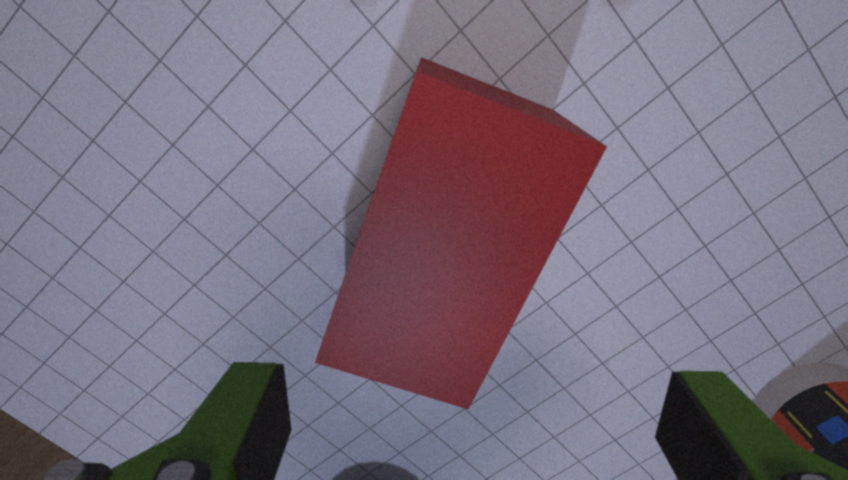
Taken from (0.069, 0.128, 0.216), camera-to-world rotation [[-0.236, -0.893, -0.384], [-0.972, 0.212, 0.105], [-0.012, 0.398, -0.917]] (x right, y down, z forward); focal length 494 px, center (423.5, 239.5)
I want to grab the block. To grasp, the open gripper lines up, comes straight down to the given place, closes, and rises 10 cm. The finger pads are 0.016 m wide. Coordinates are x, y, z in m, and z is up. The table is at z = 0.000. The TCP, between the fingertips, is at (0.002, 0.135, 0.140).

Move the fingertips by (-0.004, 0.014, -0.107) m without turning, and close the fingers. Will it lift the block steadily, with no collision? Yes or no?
No

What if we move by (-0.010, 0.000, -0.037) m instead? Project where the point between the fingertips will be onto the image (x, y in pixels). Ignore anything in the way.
(470, 332)

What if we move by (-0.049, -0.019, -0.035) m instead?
(563, 435)

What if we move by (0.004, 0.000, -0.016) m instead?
(465, 339)
